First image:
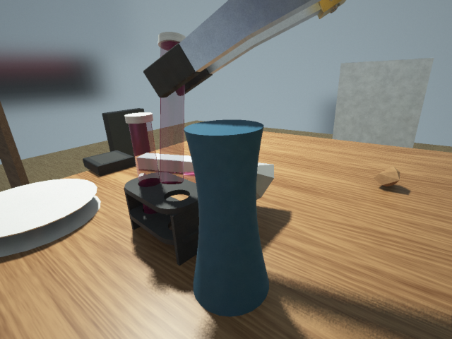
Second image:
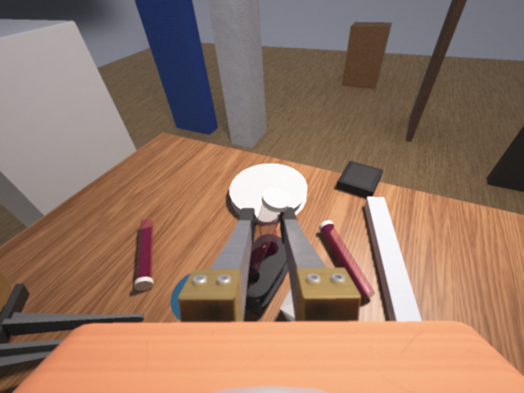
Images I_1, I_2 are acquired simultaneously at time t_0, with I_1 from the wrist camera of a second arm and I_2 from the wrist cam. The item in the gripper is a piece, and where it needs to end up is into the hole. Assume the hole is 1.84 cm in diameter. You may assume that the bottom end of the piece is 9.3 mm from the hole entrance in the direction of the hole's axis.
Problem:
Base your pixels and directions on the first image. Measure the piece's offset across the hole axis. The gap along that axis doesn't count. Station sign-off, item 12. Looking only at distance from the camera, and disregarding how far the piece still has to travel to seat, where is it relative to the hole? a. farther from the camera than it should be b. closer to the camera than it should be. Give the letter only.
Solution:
a

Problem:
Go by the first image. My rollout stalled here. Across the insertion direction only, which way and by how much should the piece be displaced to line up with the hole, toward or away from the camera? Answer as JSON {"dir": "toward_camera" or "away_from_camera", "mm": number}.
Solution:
{"dir": "toward_camera", "mm": 1.8}

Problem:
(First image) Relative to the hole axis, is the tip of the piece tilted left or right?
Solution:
left

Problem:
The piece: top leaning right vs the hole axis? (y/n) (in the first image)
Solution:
yes

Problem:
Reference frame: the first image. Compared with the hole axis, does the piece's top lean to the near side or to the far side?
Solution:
far side
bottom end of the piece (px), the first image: (171, 182)
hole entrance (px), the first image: (176, 195)
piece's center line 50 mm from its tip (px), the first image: (172, 110)
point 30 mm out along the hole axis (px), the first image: (171, 154)
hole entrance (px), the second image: (250, 276)
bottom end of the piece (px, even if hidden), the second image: (250, 268)
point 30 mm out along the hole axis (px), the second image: (246, 259)
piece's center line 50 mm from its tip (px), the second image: (261, 237)
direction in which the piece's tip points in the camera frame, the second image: [-0.22, 0.70, 0.68]
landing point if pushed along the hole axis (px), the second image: (250, 273)
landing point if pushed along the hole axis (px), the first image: (173, 194)
